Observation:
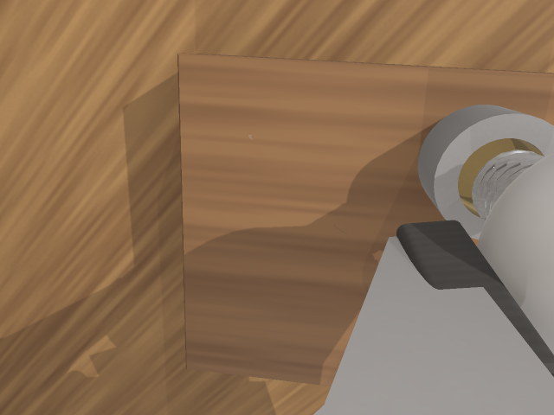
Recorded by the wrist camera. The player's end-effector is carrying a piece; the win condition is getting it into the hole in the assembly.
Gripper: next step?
It's lined up and straight, so guide it straight in.
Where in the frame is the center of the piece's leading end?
[512, 188]
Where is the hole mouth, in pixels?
[502, 181]
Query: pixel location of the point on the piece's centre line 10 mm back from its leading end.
[539, 207]
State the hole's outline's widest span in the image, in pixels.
94 px
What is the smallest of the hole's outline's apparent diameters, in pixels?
79 px
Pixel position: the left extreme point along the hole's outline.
[458, 179]
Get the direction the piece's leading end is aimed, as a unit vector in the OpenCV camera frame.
[0.11, -0.33, 0.94]
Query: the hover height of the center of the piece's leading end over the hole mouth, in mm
4.6 mm
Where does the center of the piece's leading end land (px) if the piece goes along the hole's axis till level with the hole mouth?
[502, 181]
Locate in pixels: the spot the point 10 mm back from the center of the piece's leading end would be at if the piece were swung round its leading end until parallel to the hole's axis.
[539, 208]
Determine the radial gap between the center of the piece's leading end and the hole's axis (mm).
0.1 mm
